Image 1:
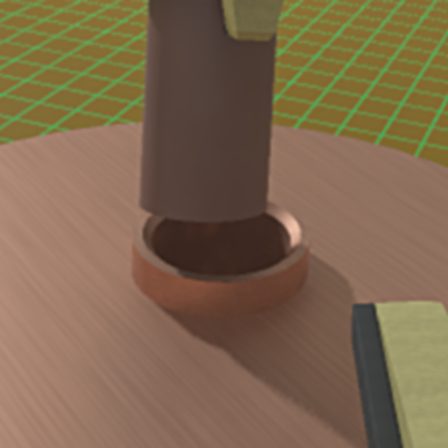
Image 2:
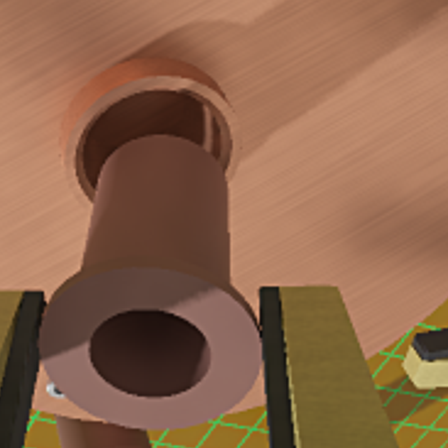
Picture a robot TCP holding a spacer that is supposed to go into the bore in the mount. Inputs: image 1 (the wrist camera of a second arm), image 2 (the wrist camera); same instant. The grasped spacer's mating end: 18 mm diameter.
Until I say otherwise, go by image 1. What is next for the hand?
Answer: Swing the spacer's tail end 16 degrees closer to the camera, pivoting on its tip. Move the spacer 3 mm right. Then push it straight in.
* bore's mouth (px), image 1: [222, 231]
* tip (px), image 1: [203, 204]
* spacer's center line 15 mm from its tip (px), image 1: [209, 99]
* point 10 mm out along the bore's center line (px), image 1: [225, 169]
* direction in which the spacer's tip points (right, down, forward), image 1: [-0.06, 1.00, 0.07]
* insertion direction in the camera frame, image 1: [-0.08, 0.94, 0.33]
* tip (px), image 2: [163, 192]
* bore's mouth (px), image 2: [154, 156]
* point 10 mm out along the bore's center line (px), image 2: [170, 198]
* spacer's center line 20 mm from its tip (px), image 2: [155, 282]
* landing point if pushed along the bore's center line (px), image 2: [155, 173]
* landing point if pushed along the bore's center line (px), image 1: [202, 233]
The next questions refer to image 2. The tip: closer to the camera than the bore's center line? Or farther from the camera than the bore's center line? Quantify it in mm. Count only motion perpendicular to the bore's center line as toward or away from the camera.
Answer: 3 mm farther
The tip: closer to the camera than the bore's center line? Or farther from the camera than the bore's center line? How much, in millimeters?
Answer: 3 mm farther
